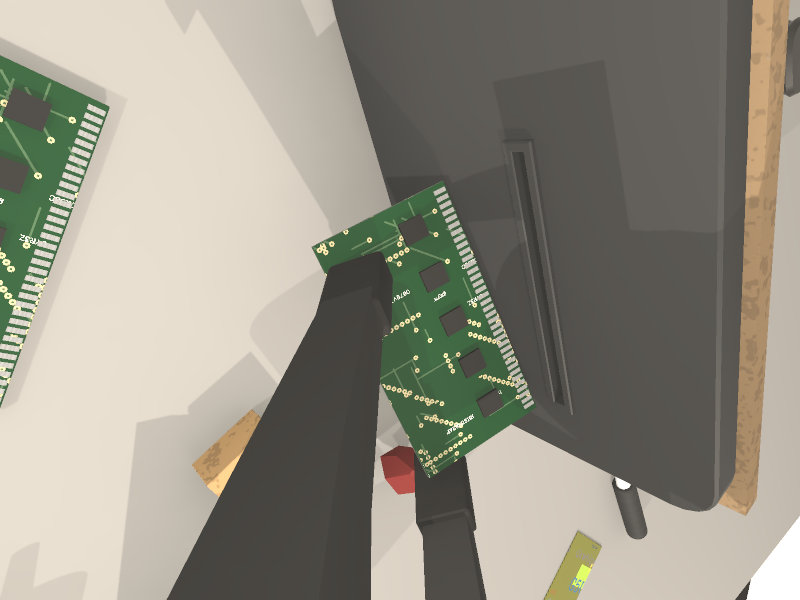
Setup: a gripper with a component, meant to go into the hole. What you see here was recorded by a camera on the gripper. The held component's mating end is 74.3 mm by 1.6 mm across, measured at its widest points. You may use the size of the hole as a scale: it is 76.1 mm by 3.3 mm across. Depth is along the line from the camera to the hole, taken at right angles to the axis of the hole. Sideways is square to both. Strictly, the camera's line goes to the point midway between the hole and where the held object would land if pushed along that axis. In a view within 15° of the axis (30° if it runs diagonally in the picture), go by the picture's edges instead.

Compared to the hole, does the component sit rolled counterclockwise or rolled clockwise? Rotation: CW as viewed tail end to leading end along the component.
Counterclockwise
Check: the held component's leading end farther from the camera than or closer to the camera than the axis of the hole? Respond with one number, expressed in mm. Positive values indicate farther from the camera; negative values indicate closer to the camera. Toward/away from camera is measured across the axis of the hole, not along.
16.0
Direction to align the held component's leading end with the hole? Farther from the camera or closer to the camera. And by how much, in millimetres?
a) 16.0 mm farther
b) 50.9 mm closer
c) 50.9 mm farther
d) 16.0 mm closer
d
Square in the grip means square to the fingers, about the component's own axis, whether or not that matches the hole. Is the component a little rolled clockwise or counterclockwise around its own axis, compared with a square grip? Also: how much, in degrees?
Counterclockwise, 11°
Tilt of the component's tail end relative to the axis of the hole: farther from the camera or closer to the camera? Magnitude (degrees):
Farther, 13°
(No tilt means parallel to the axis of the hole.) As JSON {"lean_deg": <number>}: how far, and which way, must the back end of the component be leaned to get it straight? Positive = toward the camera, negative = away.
{"lean_deg": 13}
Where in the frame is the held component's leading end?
(492, 301)
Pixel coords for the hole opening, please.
(540, 294)
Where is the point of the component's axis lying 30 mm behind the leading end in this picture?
(404, 353)
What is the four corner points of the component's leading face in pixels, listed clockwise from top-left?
(443, 186), (445, 186), (535, 403), (532, 401)
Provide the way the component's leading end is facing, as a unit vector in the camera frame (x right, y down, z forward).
[0.85, -0.47, 0.24]
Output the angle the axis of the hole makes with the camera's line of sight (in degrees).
49°
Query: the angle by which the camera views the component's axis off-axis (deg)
68°
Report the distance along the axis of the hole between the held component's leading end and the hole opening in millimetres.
1.9 mm
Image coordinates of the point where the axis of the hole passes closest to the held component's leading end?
(536, 297)
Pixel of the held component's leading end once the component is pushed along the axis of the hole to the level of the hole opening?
(496, 298)
